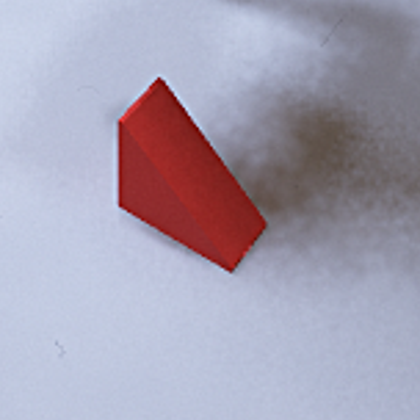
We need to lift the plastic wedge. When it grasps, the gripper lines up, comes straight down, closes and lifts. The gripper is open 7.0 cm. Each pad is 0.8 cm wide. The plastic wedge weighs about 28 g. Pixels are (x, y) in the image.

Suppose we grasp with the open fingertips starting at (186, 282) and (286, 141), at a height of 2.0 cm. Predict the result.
The fingers miss it, and close on air.
